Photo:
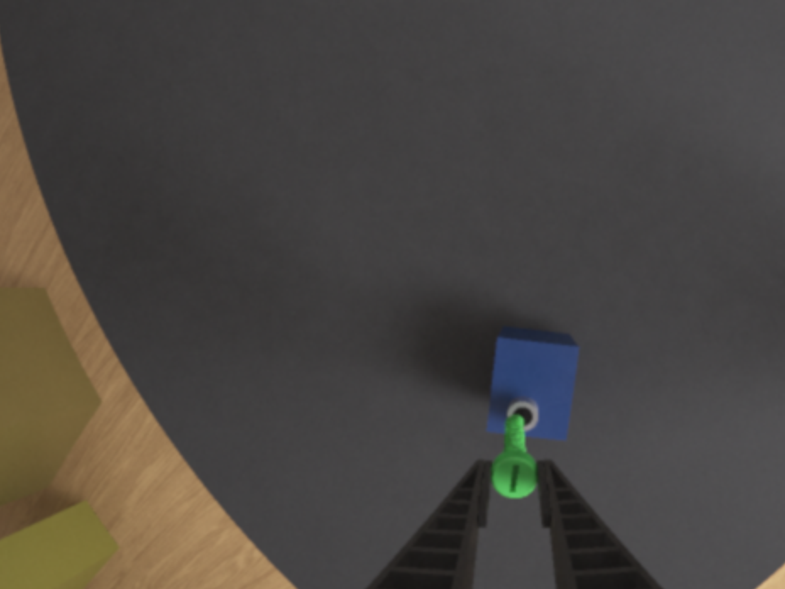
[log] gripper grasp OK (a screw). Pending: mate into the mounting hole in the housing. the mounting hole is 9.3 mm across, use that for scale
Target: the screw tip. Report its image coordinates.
[514, 422]
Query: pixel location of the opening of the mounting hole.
[522, 416]
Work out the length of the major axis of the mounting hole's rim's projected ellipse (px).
21 px
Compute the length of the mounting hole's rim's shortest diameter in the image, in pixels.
20 px
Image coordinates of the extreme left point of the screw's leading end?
[505, 422]
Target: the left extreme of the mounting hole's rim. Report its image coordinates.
[512, 416]
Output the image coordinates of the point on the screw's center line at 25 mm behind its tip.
[514, 444]
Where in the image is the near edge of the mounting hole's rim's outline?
[523, 406]
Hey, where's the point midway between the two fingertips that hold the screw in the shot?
[514, 465]
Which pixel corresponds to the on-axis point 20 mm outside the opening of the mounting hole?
[522, 429]
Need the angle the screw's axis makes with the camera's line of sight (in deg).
19.7°
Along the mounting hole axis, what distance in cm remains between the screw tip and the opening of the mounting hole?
Hard to tell at this size: roughly 0.00 to 1.50 cm. A closer look would settle it.
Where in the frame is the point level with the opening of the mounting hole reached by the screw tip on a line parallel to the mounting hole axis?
[514, 417]
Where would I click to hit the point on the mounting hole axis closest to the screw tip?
[522, 422]
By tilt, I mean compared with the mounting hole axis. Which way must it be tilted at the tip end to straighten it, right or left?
right
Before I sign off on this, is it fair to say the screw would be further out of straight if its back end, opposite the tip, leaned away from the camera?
Yes
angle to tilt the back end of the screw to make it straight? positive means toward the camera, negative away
+3.0°
